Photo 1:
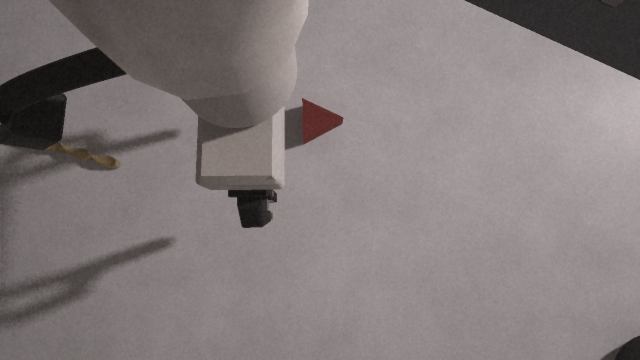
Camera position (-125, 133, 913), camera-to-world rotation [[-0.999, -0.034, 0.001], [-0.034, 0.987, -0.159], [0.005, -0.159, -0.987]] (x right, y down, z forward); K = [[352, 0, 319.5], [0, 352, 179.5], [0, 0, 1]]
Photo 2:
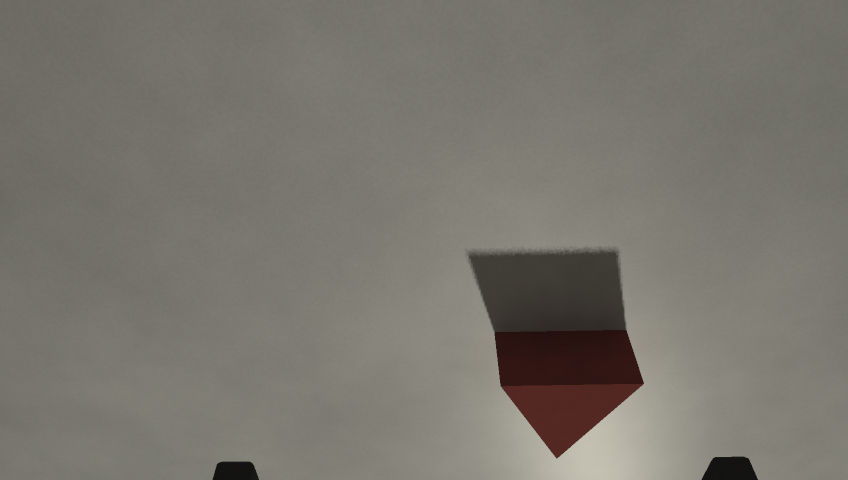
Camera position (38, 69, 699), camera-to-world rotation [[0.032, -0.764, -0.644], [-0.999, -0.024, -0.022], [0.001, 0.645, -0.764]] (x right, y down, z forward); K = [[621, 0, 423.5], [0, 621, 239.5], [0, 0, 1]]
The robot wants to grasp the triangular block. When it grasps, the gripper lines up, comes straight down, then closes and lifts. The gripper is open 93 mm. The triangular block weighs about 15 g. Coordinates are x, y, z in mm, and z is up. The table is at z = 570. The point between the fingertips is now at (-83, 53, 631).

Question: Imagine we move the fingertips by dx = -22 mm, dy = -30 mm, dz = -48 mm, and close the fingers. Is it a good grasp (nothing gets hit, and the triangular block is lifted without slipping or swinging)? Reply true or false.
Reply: true

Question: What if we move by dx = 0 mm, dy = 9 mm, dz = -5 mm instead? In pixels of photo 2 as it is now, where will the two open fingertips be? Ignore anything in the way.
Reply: (220, 454) and (652, 450)

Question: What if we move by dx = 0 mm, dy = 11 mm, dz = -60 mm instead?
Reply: (263, 278) and (592, 274)
